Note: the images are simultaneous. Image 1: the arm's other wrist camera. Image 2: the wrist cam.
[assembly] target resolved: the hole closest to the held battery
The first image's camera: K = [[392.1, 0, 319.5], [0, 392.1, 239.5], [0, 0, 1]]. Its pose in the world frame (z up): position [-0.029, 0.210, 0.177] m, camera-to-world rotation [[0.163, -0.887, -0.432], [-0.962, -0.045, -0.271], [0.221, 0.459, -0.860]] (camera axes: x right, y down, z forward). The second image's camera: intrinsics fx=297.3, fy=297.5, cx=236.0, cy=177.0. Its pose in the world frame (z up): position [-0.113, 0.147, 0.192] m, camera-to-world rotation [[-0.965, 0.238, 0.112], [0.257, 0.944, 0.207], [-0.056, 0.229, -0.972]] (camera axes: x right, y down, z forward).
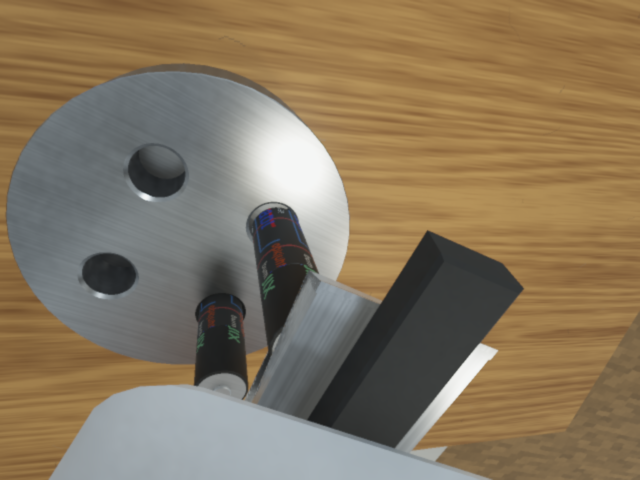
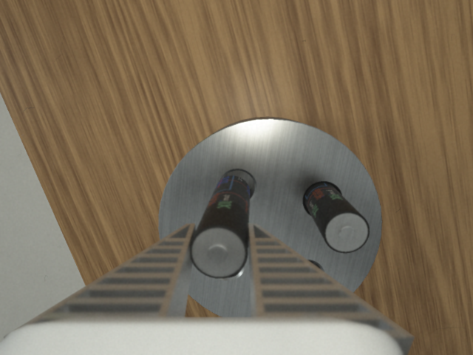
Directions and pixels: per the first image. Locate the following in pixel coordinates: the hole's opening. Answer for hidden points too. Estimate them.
(272, 226)

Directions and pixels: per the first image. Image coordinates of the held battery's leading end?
(275, 229)

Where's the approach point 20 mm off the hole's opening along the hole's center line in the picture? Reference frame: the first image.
(279, 250)

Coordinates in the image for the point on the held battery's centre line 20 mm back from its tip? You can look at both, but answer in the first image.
(282, 254)

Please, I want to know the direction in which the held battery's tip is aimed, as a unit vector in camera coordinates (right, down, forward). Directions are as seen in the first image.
[-0.21, -0.46, 0.86]

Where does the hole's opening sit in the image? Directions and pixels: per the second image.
(237, 187)

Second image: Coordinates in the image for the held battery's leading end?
(232, 192)

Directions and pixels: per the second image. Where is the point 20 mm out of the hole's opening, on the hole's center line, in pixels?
(235, 198)

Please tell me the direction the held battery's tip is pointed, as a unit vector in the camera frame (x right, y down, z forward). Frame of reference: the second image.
[0.06, -0.24, 0.97]

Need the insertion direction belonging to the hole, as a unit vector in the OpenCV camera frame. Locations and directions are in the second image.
[0.06, -0.23, 0.97]

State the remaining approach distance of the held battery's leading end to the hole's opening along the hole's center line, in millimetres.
7 mm

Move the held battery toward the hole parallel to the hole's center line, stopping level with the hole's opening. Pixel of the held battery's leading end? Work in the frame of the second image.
(233, 188)

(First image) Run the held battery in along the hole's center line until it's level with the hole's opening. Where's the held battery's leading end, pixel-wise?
(273, 221)

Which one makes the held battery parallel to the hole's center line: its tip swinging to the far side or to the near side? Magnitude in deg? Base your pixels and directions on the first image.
0°

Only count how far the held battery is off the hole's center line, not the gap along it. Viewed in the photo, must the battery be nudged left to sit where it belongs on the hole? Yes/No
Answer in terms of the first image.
Yes

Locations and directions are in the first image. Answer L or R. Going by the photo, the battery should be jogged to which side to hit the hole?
L

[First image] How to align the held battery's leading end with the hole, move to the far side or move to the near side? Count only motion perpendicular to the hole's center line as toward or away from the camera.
far side

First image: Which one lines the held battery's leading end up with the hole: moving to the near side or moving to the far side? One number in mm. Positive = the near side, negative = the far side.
-2

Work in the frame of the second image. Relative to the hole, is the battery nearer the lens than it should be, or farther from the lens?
Farther

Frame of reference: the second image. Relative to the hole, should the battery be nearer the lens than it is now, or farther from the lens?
Nearer
